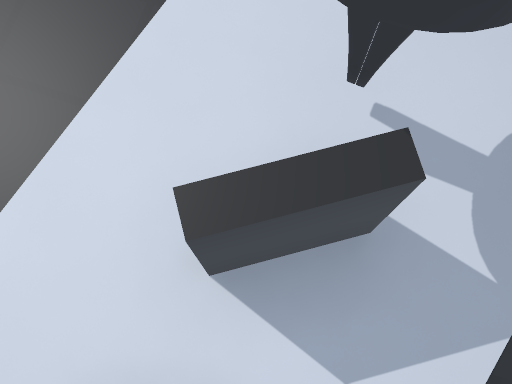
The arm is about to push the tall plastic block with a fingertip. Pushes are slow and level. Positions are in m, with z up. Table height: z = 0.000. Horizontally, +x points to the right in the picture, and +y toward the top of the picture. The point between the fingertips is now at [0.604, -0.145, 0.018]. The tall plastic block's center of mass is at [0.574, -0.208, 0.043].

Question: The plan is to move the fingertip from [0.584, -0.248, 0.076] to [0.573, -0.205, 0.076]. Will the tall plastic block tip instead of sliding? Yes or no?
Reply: Yes

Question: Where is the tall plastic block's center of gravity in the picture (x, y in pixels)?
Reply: [290, 214]
